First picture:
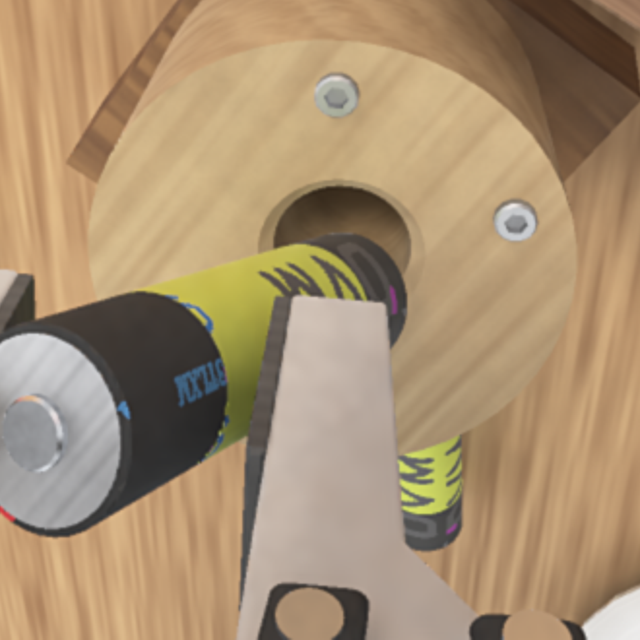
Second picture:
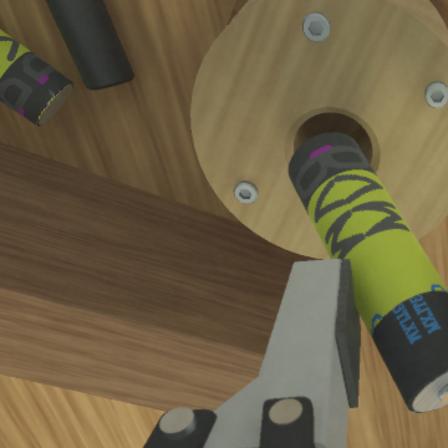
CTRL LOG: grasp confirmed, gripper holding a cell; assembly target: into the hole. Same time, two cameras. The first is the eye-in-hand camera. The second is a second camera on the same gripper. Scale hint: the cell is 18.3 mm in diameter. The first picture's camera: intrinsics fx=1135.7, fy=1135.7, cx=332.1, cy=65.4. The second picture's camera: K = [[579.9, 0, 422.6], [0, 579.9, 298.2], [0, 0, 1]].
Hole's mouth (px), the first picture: (341, 254)
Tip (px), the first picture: (346, 298)
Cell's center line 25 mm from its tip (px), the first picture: (260, 335)
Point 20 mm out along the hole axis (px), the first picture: (332, 337)
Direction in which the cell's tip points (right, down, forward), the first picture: [0.41, 0.01, 0.91]
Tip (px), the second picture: (324, 162)
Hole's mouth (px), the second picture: (332, 154)
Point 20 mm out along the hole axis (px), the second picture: (327, 191)
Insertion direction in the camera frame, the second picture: [-0.06, -0.62, 0.79]
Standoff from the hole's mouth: 0.008 m
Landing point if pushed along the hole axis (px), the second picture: (326, 148)
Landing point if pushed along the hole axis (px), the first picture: (349, 265)
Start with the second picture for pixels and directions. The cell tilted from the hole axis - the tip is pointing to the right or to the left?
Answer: Left
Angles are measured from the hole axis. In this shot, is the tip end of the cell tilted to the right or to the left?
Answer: It's tilted to the left.
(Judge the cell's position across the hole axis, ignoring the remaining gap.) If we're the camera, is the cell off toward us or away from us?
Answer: toward us
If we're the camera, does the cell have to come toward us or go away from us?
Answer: away from us
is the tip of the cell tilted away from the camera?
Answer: no
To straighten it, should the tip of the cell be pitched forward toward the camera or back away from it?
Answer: The tip should be pitched back away from the camera.
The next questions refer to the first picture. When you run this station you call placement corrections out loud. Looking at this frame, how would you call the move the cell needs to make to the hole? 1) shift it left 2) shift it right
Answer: 1
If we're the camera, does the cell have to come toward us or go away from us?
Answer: toward us
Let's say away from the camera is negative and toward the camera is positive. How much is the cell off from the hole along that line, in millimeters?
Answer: -2 mm
